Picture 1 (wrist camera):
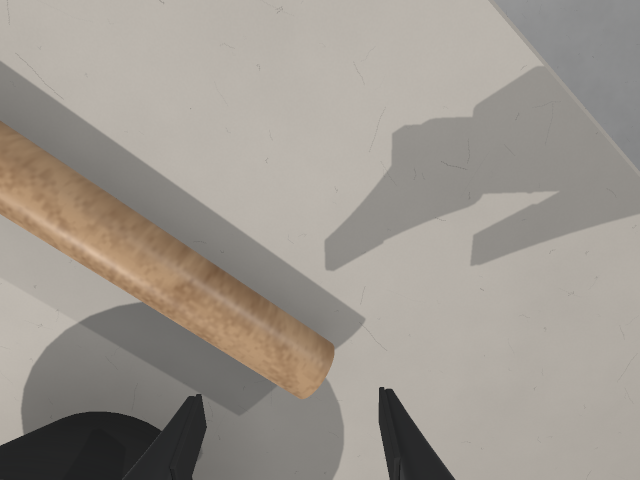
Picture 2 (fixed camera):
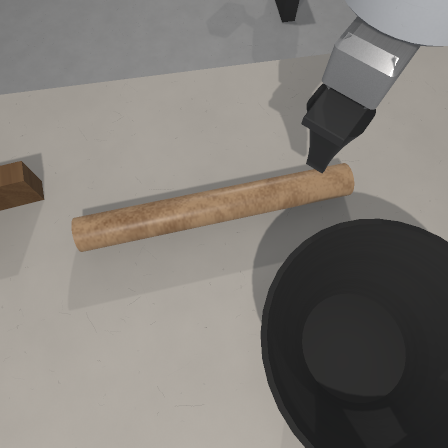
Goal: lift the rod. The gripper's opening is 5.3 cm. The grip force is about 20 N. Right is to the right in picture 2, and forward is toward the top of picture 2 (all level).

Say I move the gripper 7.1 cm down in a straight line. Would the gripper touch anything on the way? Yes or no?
Yes
